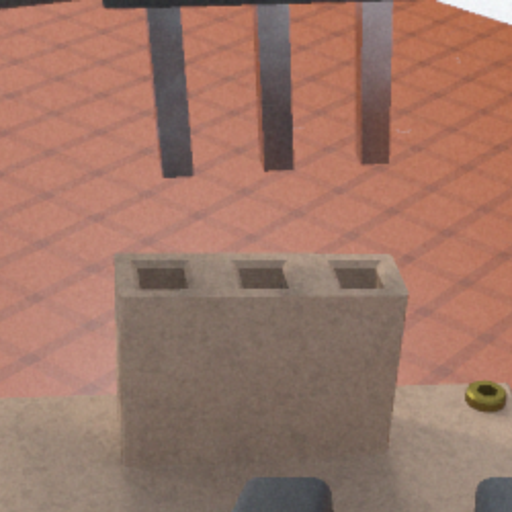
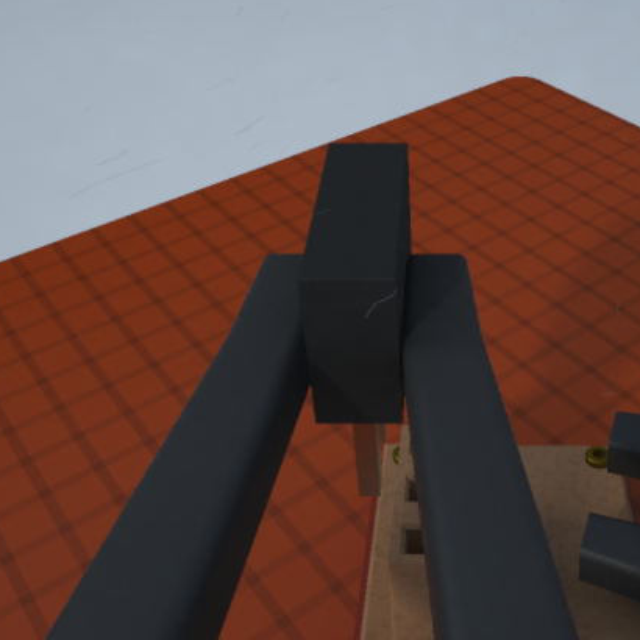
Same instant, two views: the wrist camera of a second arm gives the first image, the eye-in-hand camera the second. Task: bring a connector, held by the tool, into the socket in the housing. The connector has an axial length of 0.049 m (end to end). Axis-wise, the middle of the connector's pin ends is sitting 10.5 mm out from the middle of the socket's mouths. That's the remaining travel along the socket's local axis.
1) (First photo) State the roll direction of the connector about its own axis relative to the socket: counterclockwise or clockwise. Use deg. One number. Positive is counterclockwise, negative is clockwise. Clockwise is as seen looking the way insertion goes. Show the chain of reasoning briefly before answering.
Across its tip, its midline runs from [161, 171] to [386, 156]
Matched to the socket, that would run from [161, 170] to [386, 157]
So it's rolled about 1° counterclockwise
So: 1
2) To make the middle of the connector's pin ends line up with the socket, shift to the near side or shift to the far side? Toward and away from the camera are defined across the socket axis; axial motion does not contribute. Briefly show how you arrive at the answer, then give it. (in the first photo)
The first photo: tip at [276, 164], socket at [263, 274]
The second photo: tip at [375, 434], socket at [424, 487]
Let g be the gap along the axis, d the offset away from the first photo's camera, and s the offset to the right in the first photo
s ≈ 0.7 mm
In the first photo it looks 13.5 mm out along the axis: 0.87 g + 0.49 d = 13.5
In the second photo it looks -8.4 mm across the axis (right is positive): -0.97 d + 0.25 s = -8.4
Solving: g = 10.5 mm, d = 8.8 mm
So: Near side
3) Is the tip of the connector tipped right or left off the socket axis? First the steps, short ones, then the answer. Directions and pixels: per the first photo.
Tip at [276, 164]
10 mm back along its center line: [273, 86]
If it were straight, that would be at [281, 86]
The difference has a component of 7.8 px left
At about 8.64 px/mm, that's 7.8 / 8.64 = 0.9 mm
Its tail end leans asin(0.9 / 10) = 5° that way, so its tip points right
So: Right
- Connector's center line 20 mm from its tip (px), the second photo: [369, 351]
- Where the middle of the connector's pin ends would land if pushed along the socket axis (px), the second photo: [378, 478]
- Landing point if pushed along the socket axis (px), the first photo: [271, 240]
